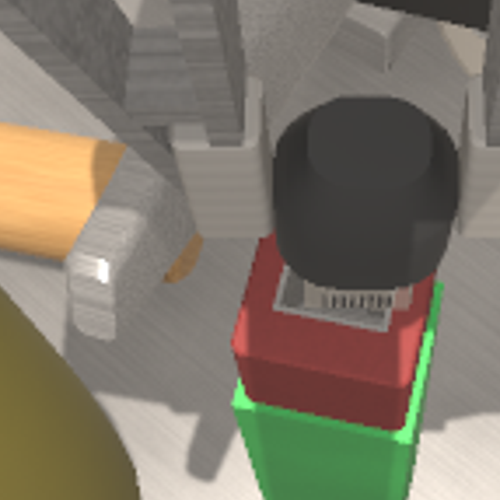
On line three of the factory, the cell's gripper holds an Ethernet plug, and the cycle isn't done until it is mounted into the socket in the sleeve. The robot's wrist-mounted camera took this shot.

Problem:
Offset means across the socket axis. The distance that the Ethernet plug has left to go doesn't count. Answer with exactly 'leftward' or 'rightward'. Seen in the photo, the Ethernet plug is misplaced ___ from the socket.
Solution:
rightward

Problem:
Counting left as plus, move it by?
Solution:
2.2 mm

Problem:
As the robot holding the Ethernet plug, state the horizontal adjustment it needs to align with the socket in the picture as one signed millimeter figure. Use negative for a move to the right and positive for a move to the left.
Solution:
+2.2 mm

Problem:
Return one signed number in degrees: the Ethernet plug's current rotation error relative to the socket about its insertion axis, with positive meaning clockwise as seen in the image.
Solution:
-12.3

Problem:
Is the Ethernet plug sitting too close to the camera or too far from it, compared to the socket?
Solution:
Too close

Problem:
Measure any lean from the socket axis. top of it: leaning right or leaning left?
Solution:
right
